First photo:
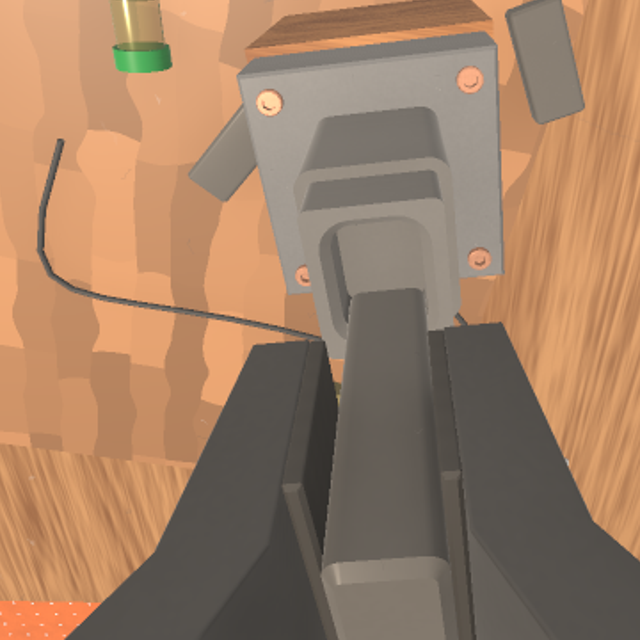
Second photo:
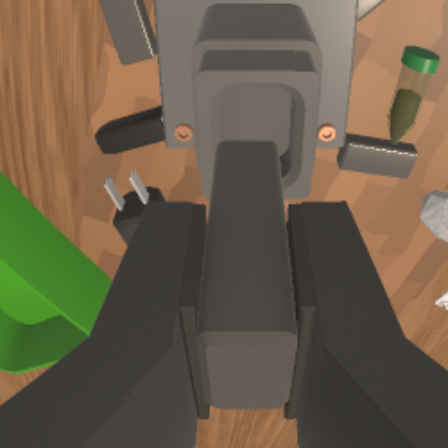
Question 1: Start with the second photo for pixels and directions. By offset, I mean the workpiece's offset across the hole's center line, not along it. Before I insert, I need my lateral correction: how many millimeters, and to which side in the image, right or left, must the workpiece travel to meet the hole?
2 mm, right
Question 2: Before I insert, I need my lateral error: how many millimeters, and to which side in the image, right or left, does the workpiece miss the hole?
2 mm, left
